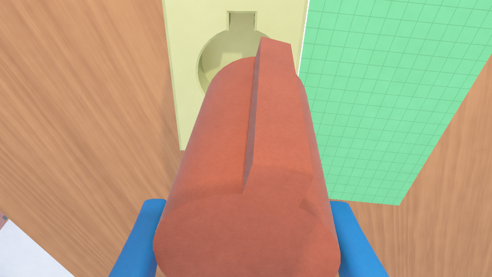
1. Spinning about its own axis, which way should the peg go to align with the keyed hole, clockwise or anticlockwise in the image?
It should go anticlockwise.
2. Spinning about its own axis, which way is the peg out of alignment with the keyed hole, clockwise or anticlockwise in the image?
It's out clockwise.
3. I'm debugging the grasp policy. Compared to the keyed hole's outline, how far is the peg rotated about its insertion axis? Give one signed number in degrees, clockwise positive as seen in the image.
12°
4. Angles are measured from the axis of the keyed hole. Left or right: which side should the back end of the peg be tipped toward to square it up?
Right
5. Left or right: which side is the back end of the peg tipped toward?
Left
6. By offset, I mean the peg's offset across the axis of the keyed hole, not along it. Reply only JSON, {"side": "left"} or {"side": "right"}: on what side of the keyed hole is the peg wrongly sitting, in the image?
{"side": "right"}
